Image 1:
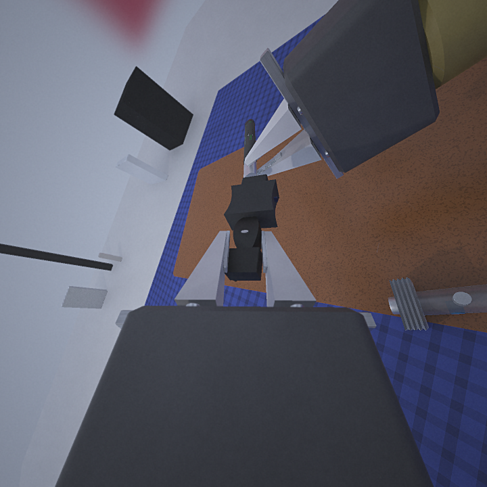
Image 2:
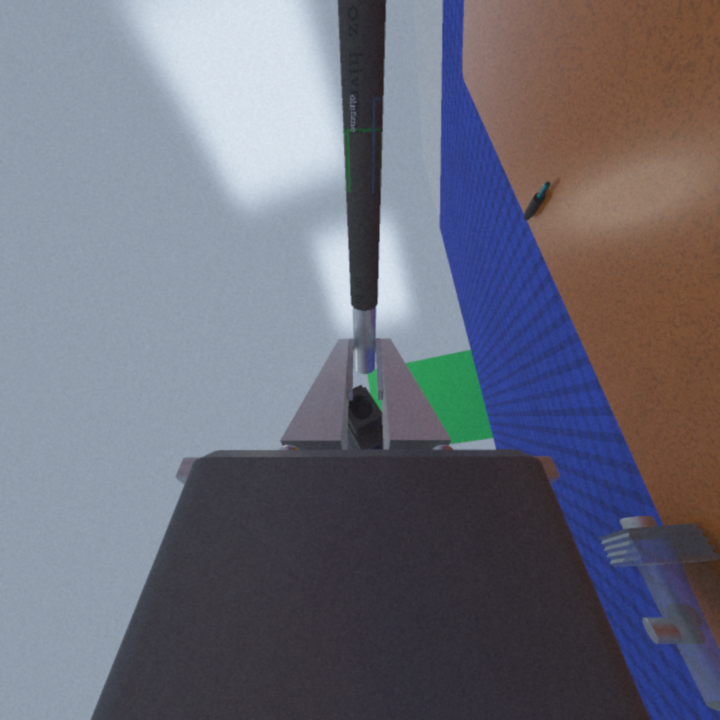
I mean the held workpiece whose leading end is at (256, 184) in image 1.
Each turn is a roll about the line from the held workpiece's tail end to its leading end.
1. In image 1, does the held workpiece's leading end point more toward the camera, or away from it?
away
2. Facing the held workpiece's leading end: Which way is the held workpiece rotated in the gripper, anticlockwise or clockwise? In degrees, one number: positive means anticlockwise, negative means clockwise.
-16
